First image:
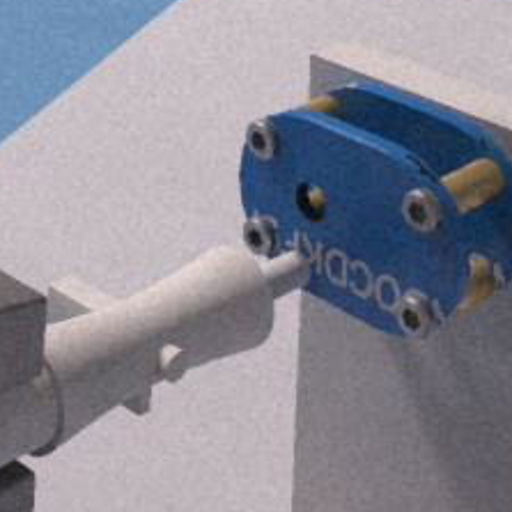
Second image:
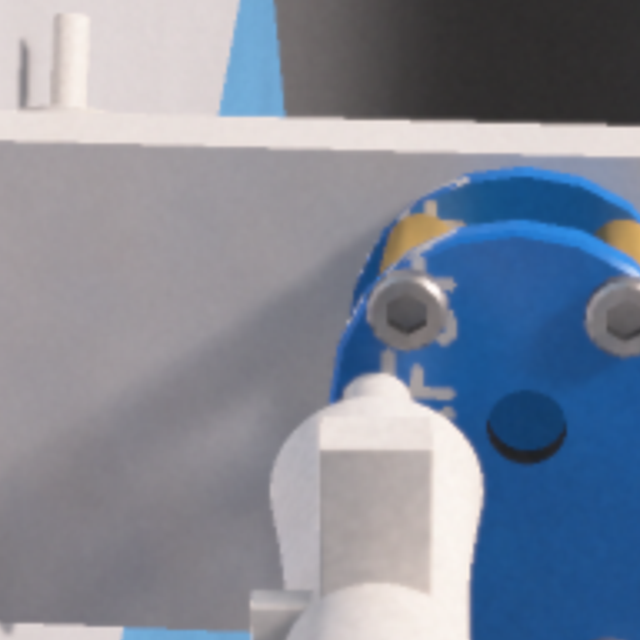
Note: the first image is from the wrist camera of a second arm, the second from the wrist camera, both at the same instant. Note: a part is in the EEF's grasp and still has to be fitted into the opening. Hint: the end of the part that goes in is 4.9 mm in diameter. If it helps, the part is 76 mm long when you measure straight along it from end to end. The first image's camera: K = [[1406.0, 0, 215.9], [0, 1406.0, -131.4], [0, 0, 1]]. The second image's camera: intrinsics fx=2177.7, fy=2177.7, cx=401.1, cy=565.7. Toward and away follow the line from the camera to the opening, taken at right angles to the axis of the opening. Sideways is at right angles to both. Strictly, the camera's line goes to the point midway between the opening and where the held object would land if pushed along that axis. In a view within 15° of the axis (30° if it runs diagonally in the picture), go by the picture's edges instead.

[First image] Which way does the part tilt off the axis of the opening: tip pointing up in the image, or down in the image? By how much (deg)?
1° down
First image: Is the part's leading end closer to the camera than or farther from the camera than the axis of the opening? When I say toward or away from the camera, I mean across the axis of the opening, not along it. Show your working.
The first image: tip at (297, 268), opening at (310, 202)
The second image: tip at (376, 403), opening at (526, 427)
Let g be the gap along the axis, d the offset away from the first image's camera, and s the offset downward in the first image
s ≈ 7.1 mm
In the first image it looks 5.4 mm out along the axis: 0.74 g + 0.67 d - 0.02 s = 5.4
In the second image it looks -1.1 mm out along the axis: 0.38 g - 0.7 d + 0.6 s = -1.1
Solving: g = 0.4 mm, d = 7.9 mm
Answer: Farther
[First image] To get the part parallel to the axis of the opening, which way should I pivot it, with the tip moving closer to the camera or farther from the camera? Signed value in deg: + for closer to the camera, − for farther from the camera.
6
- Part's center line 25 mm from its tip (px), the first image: (170, 327)
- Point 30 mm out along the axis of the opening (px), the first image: (142, 280)
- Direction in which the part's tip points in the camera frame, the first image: [0.67, -0.08, 0.74]
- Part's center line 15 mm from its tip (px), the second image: (376, 506)
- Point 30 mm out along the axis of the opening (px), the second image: (514, 629)
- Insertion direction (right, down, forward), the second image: [0.07, -0.44, 0.90]
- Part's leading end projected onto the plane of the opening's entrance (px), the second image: (376, 401)
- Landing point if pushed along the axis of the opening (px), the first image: (299, 267)
